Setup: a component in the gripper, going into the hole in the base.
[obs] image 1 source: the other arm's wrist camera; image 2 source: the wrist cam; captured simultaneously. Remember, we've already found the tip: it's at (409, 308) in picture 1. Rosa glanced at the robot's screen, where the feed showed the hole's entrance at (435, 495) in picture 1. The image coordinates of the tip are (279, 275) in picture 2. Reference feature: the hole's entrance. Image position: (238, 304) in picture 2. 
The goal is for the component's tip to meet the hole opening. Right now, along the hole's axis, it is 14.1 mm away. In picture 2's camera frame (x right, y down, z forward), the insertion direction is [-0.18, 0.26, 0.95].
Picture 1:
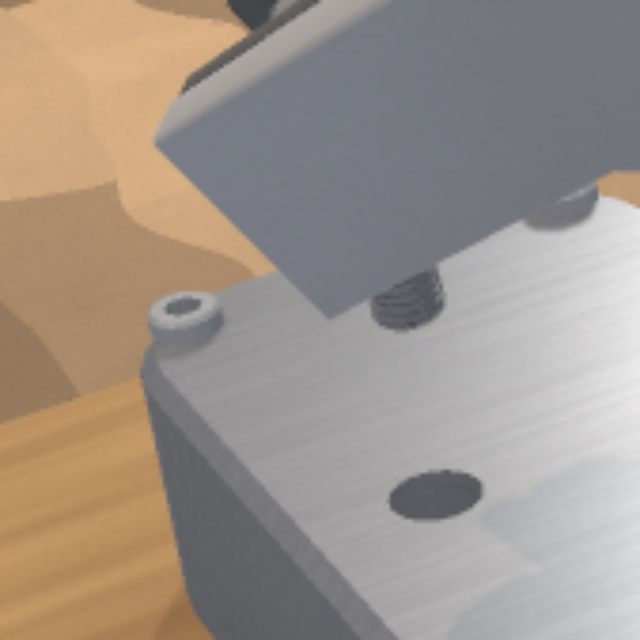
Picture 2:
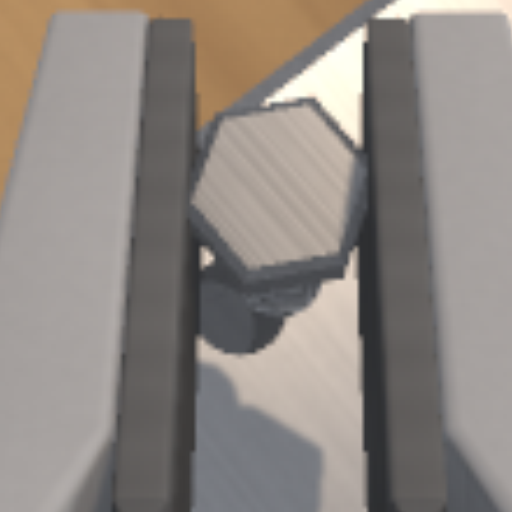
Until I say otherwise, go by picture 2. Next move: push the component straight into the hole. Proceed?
Not yet. Tilt the component's back end 10° right, pivoting on its tip. Then slide it straight in.
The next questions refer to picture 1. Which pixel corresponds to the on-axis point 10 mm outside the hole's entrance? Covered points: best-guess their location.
(415, 364)
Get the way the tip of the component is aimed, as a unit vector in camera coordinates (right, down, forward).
[0.24, 0.73, 0.64]
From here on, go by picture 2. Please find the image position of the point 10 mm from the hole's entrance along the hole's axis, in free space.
(266, 282)
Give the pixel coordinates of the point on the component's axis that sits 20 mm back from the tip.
(279, 198)
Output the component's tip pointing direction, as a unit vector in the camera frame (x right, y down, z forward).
[0.00, 0.30, 0.95]
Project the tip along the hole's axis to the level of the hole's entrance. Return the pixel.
(238, 306)
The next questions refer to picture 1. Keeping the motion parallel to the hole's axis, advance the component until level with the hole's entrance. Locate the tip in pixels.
(438, 495)
